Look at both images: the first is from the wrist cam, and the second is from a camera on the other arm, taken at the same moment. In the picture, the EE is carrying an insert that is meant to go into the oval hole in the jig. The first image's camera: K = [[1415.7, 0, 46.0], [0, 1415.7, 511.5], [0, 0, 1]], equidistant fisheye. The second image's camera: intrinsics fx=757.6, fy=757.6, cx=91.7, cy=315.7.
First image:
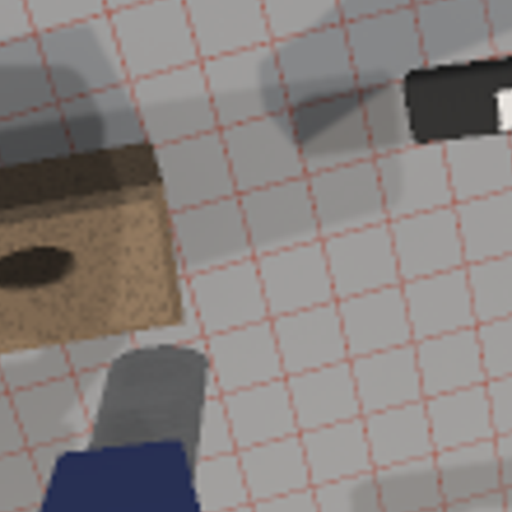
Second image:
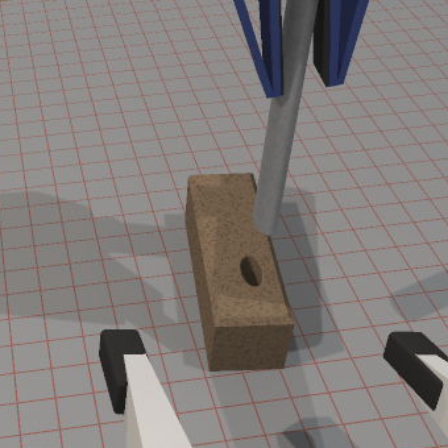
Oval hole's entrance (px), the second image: (251, 270)
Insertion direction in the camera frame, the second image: [0.03, 0.68, 0.73]
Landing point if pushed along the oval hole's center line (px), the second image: (249, 307)
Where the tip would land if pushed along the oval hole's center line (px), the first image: (140, 270)
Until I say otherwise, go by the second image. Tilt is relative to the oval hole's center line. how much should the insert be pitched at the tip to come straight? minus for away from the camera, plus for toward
-9.8°
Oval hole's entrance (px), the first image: (32, 268)
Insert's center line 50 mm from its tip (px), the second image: (297, 28)
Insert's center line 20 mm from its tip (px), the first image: (144, 438)
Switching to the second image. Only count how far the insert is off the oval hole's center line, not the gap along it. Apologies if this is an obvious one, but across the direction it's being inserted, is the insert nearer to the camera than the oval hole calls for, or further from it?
nearer
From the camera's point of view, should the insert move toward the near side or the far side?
Toward the far side.
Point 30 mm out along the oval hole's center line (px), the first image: (34, 358)
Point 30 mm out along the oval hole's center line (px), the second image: (265, 191)
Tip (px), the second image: (264, 225)
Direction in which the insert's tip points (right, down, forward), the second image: [-0.01, 0.79, 0.61]
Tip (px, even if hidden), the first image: (159, 363)
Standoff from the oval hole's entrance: 31.0 mm
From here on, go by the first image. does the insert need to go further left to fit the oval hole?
yes
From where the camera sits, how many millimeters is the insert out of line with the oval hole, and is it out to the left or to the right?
15.6 mm, to the right
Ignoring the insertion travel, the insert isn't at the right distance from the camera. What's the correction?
Bring it closer to the camera.
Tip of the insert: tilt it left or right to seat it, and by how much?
Left by 9.7°
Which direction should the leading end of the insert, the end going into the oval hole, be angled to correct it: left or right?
left
